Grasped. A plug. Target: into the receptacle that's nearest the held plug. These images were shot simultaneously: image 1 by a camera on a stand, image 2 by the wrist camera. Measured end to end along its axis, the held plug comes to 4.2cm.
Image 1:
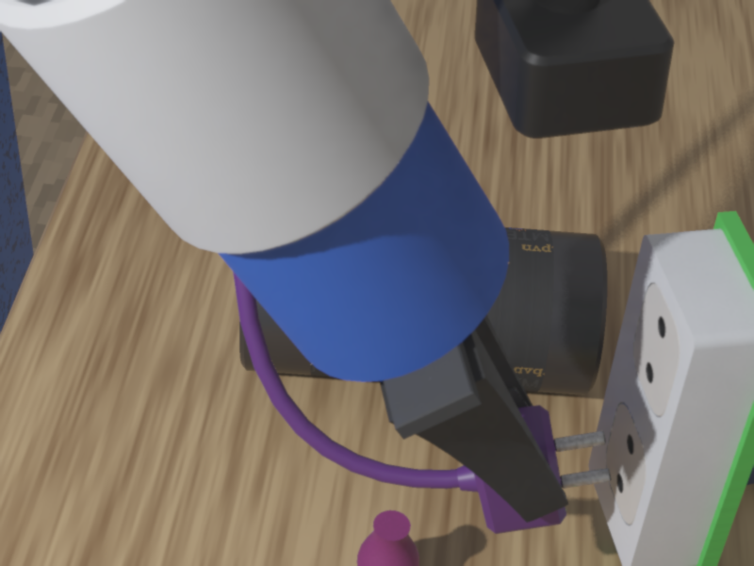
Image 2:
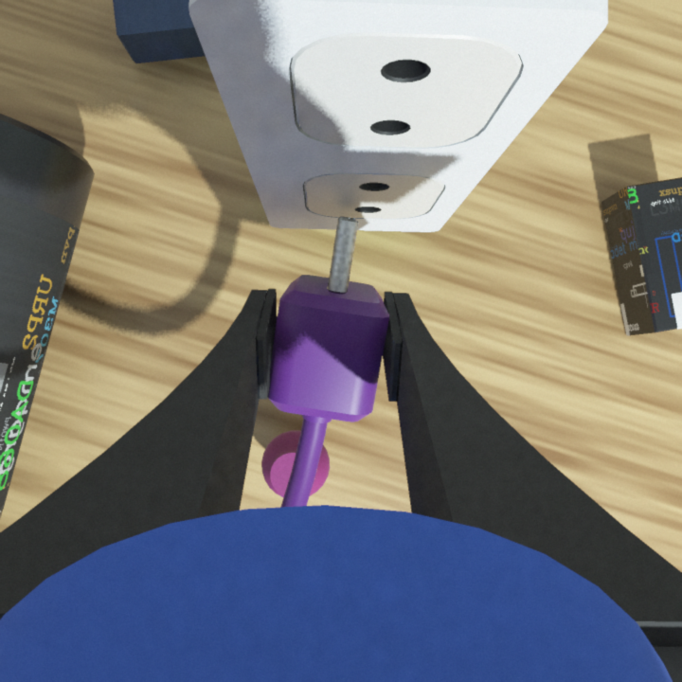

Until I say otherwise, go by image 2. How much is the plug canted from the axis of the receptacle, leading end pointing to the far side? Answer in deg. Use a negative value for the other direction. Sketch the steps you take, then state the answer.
If it were straight, the plug would be seen about 76° from end-on
It's seen about 91° from end-on
Its tail end leans 91 - 76 = 15° to the far side, so its leading end points to the near side
Final answer: -15

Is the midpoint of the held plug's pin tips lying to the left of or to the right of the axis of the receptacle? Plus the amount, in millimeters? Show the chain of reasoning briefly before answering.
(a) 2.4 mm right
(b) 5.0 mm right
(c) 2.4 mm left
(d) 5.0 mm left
Leading end at (348, 217), receptacle at (371, 199)
Gap along the axis ≈ 4.0 mm
Pushed straight in, it lands at (348, 200)
Its miss has a component of 22.5 px left
Scale that way ≈ 4.47 px/mm
Offset = 22.5 / 4.47 = 5.0 mm
Final answer: d

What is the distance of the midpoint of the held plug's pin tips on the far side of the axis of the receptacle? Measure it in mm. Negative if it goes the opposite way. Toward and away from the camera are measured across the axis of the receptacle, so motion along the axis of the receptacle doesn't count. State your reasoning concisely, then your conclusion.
Image 2: leading end at (348, 217), receptacle at (371, 199)
Image 1: leading end at (607, 456), receptacle at (625, 464)
Let g be the gap along the axis, d the offset away from image 2's camera, and s the offset to the right in image 2
s ≈ -5.0 mm
In image 2 it looks 4.1 mm out along the axis: 0.97 g + 0.26 d = 4.1
In image 1 it looks -3.0 mm across the axis (down is positive): 0.65 d + 0.76 s = -3.0
Solving: g = 3.9 mm, d = 1.2 mm
Final answer: +1.2
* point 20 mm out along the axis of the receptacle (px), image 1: (563, 470)
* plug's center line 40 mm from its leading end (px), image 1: (482, 475)
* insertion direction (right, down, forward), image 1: [0.98, -0.08, 0.16]
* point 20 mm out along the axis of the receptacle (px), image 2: (369, 288)
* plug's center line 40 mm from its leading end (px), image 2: (321, 387)
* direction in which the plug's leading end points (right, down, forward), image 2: [0.16, -0.97, -0.20]
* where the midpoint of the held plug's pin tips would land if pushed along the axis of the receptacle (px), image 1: (619, 454)

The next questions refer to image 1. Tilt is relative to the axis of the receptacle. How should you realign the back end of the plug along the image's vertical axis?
Tilt it up

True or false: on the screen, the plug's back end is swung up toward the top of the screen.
False
